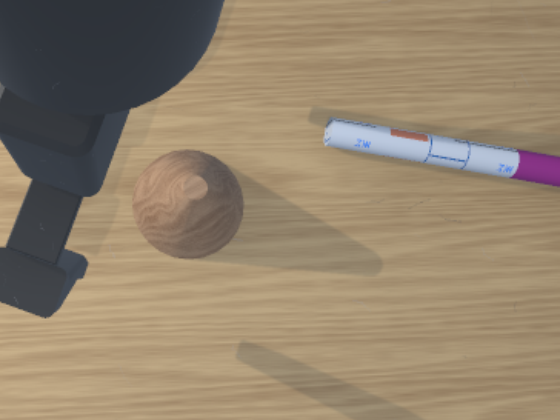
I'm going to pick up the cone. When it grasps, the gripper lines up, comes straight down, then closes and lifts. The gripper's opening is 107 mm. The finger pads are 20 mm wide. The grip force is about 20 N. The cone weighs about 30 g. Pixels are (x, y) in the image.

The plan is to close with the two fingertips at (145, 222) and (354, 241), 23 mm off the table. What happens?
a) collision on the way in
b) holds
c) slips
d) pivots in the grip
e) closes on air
c
